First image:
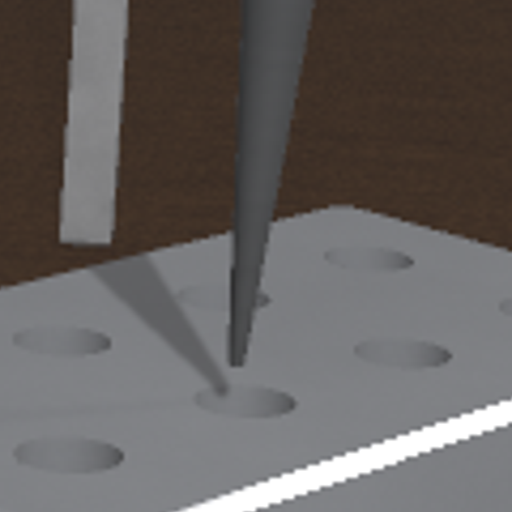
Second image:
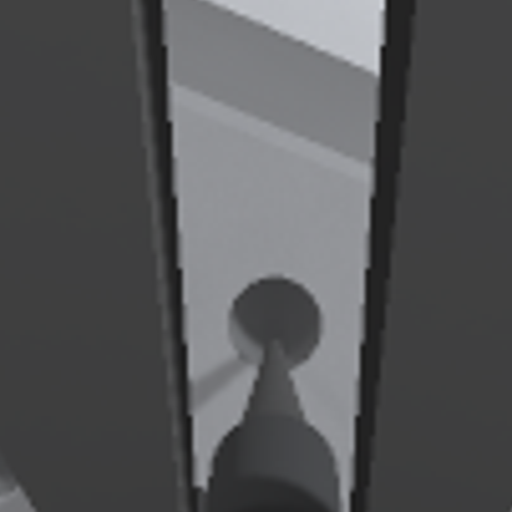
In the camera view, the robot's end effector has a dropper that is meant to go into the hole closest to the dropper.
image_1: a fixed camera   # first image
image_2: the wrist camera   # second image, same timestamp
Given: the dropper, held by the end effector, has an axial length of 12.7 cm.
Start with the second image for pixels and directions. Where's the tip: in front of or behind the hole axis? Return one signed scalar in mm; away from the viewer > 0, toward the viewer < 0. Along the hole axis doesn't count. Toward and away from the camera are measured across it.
1.5

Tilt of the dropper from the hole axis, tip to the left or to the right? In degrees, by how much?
0°

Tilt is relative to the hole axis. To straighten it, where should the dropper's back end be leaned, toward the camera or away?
It should be leaned away from the camera.

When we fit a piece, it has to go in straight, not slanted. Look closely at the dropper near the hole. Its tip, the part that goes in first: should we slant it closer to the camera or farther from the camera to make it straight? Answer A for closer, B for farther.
A

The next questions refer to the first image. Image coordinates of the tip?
(236, 364)

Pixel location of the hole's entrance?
(245, 401)

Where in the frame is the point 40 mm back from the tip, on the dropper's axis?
(274, 25)

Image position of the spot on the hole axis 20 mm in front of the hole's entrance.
(257, 231)

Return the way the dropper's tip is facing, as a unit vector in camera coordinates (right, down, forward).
[-0.12, 0.98, 0.14]

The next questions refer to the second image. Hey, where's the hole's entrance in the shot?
(275, 325)

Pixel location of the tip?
(273, 346)

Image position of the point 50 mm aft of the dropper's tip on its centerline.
(273, 466)

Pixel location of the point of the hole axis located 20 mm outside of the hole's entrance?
(273, 373)

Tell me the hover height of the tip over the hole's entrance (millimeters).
4.1 mm

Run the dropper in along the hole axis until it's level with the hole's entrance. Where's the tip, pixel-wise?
(274, 337)

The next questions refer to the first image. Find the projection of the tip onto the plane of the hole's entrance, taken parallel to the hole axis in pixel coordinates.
(233, 398)
